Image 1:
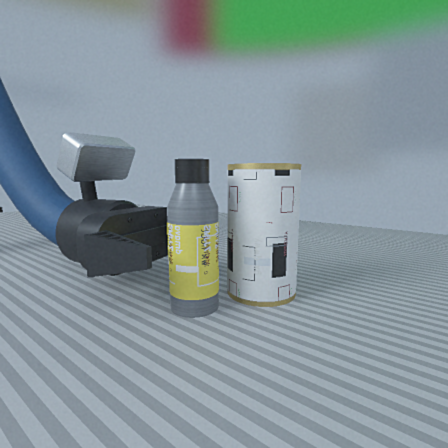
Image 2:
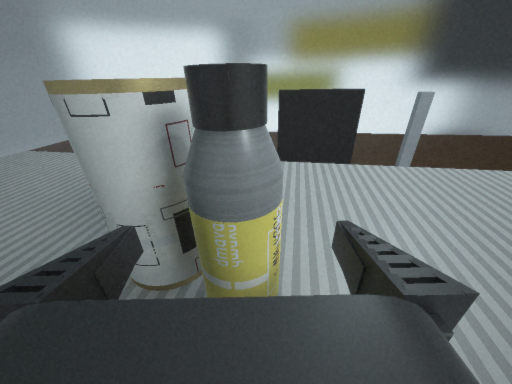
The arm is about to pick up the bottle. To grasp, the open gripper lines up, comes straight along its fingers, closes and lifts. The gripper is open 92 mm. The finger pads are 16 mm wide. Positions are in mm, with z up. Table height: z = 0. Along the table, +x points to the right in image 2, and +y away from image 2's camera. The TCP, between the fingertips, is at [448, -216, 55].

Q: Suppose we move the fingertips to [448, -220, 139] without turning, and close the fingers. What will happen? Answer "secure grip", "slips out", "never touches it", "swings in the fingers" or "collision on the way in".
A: never touches it
